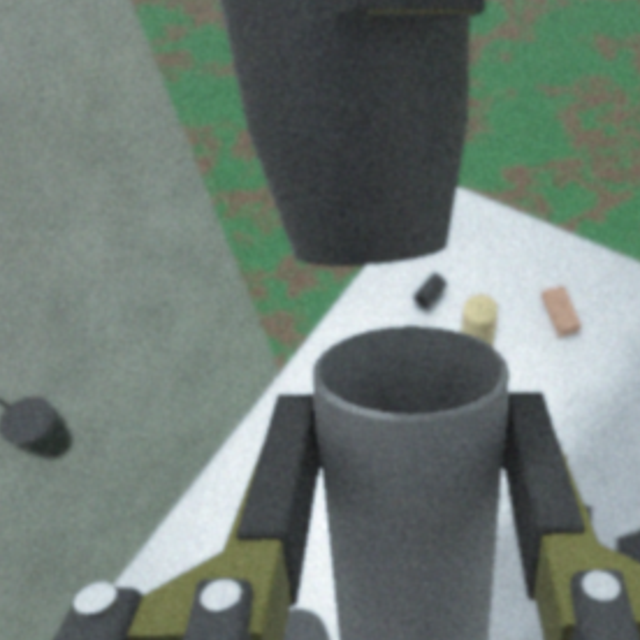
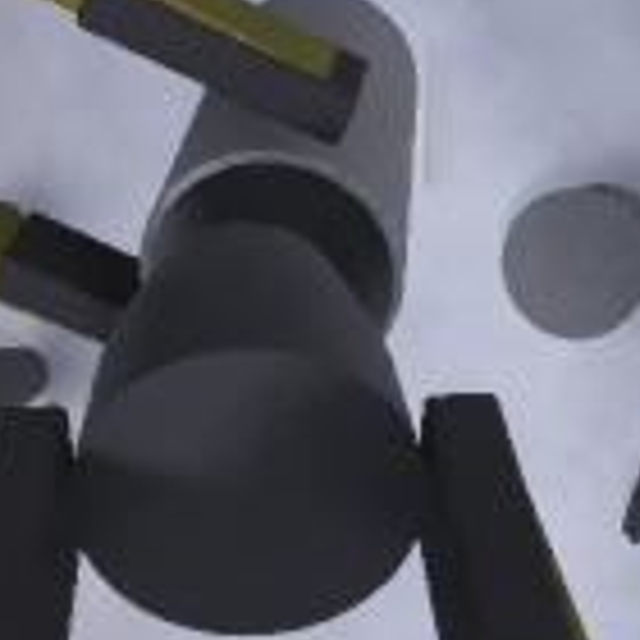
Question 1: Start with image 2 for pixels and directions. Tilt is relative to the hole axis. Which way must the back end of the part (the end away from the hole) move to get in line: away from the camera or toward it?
Away from the camera
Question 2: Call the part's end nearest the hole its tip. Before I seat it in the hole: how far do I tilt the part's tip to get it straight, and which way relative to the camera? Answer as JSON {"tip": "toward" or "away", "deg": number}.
{"tip": "toward", "deg": 2}
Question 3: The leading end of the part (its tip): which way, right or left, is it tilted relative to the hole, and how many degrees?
Left, 8°
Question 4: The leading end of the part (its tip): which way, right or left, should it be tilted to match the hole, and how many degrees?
Right, 8°
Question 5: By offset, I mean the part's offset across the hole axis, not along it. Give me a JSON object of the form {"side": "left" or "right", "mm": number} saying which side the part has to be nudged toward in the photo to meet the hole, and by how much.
{"side": "right", "mm": 2.0}
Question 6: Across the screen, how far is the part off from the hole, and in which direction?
2.0 mm to the left
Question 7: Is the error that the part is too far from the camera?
No
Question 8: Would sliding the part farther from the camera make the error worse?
No
